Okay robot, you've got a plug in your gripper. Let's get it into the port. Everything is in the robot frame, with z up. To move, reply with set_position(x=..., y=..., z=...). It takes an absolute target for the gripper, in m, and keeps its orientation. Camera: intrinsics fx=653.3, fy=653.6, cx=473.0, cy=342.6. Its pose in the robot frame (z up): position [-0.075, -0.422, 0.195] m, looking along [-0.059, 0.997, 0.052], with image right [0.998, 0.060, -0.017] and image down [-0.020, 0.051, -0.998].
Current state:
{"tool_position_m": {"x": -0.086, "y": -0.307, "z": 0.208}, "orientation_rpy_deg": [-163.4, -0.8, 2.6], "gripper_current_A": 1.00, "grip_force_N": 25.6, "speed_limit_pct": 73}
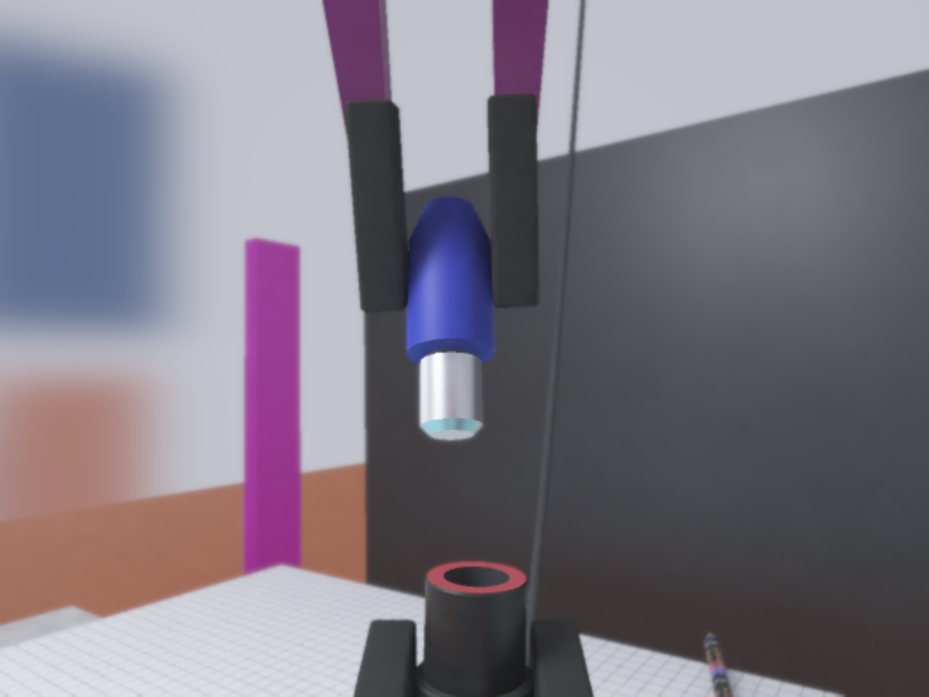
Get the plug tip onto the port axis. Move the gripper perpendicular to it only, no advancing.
set_position(x=-0.081, y=-0.308, z=0.208)
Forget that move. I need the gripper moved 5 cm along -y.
set_position(x=-0.086, y=-0.357, z=0.208)
